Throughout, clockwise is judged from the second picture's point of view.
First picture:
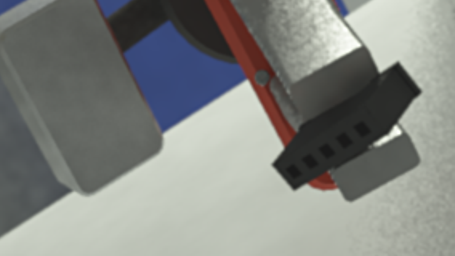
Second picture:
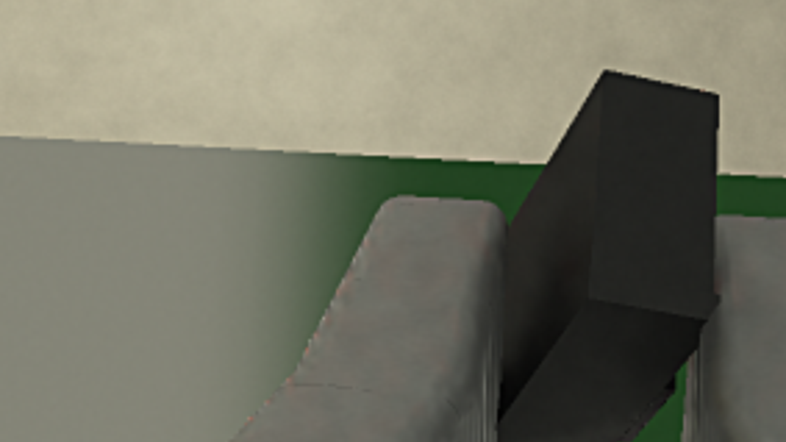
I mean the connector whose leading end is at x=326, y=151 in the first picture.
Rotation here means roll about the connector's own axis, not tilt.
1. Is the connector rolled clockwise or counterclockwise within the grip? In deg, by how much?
16° clockwise
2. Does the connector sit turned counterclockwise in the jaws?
no
